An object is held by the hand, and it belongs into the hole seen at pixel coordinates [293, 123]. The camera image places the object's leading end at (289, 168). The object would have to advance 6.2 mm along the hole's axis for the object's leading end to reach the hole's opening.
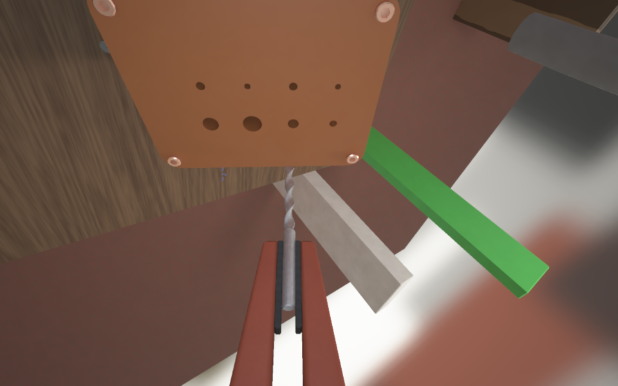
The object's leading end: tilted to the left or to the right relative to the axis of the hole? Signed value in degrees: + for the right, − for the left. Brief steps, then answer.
Leading end at (289, 168)
50 mm back along its center line: (288, 267)
If it were straight, that would be at (293, 272)
The difference has a component of 4.2 px to the left
At about 2.96 px/mm, that's 4.2 / 2.96 = 1.4 mm
Its tail end leans asin(1.4 / 50) = 2° that way, so its leading end points to the right
So: +2

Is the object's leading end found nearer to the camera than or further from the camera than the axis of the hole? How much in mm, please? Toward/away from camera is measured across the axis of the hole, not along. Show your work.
Leading end at (289, 168), hole at (293, 123)
Gap along the axis ≈ 6.2 mm
Pushed straight in, it lands at (289, 158)
Its miss has a component of 34.5 px further from the camera
Scale that way ≈ 1.75 px/mm
Offset = 34.5 / 1.75 = 19.7 mm
So: Further, 19.7 mm

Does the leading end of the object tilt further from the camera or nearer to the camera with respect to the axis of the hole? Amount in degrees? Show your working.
If it were straight, the object would be seen about 46° from end-on
It's seen about 42° from end-on
Its tail end leans 46 - 42 = 4° nearer to the camera, so its leading end points further from the camera
So: Further, 4°
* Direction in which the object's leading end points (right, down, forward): [-0.04, -0.73, 0.69]
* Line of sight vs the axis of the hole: 37°
